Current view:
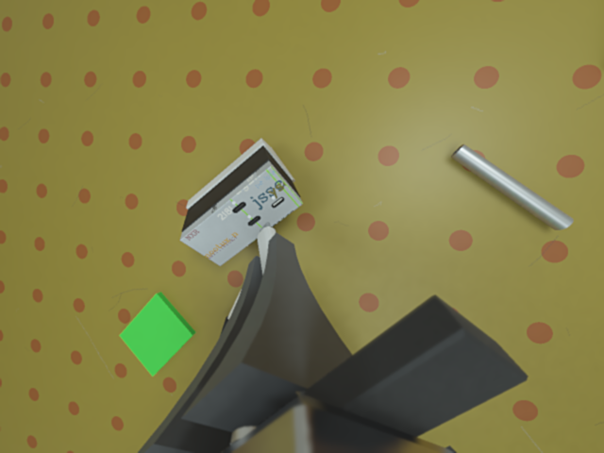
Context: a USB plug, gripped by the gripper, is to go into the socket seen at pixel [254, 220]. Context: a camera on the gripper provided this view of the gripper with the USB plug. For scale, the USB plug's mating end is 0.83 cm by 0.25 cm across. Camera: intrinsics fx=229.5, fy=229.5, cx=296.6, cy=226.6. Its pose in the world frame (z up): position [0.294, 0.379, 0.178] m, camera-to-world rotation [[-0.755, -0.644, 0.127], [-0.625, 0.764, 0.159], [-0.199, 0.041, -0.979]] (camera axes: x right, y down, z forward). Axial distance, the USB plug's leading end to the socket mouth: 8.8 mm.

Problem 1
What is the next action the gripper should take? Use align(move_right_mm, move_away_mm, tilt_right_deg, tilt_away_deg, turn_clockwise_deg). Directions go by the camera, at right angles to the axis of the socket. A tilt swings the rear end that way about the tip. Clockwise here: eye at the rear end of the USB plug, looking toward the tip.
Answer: align(-5.5, 0.4, 0, 0, 14)
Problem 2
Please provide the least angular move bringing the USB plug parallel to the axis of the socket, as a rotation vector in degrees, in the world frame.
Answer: [0, 0, 0]
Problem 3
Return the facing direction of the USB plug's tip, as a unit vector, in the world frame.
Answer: [0.64, -0.16, -0.75]
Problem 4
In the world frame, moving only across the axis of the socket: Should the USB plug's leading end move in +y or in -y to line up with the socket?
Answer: +y
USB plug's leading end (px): (264, 226)
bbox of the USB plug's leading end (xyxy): [259, 221, 269, 232]
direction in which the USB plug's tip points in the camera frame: [-0.23, -0.56, 0.79]
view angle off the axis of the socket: 33°
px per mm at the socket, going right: 1.7
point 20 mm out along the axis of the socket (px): (257, 241)
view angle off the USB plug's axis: 35°
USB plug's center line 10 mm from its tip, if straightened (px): (266, 237)
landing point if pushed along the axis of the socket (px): (263, 218)
